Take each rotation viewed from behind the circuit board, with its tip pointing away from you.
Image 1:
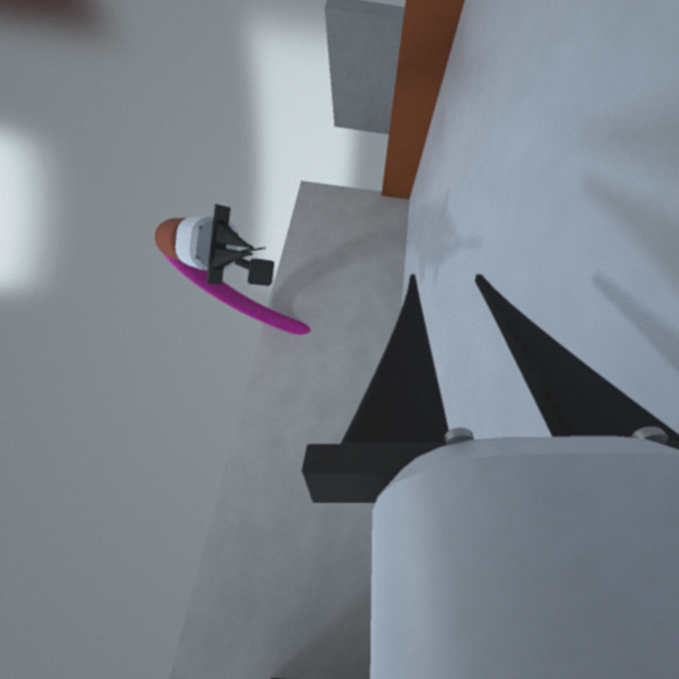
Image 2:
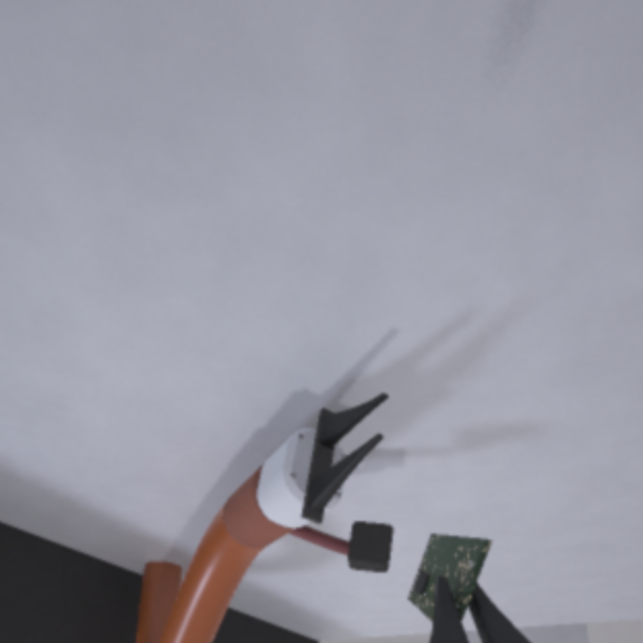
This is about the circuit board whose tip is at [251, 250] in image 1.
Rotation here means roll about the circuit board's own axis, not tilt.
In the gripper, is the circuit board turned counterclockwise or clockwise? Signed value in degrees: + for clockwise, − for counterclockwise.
18.8
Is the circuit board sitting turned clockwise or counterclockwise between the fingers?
clockwise
